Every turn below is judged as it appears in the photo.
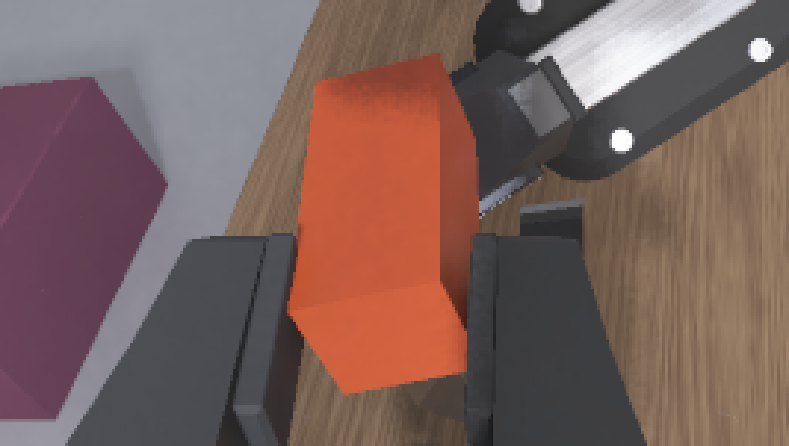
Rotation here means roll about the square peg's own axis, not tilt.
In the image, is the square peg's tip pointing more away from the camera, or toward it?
Away

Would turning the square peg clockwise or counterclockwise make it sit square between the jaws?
Clockwise
